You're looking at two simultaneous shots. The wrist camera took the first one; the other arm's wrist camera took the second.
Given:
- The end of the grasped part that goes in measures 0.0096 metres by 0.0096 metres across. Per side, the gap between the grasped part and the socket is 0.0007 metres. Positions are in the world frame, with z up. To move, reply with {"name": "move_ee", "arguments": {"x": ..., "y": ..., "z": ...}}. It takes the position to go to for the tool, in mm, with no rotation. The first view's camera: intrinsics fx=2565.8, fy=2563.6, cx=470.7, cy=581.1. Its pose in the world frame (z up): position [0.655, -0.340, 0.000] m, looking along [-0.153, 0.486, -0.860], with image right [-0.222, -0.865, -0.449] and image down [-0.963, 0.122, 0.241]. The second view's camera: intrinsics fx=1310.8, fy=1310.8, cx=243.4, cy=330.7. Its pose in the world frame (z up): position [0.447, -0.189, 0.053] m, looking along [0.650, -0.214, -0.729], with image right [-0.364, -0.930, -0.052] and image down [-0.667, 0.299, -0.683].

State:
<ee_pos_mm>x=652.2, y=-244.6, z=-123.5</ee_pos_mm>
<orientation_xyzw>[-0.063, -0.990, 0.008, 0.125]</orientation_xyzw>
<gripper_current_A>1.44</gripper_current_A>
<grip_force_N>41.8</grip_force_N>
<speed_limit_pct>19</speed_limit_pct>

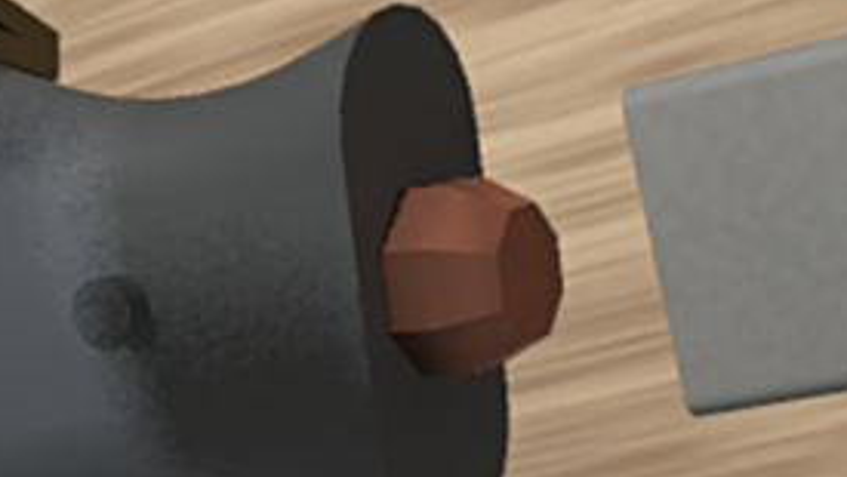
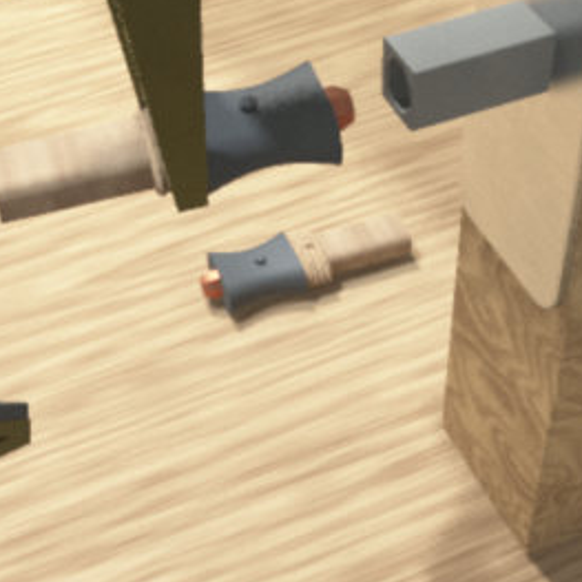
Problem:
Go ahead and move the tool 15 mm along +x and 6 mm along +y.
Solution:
{"name": "move_ee", "arguments": {"x": 667.2, "y": -238.6, "z": -123.5}}
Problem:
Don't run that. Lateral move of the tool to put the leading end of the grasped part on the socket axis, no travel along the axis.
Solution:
{"name": "move_ee", "arguments": {"x": 652.2, "y": -244.6, "z": -121.5}}
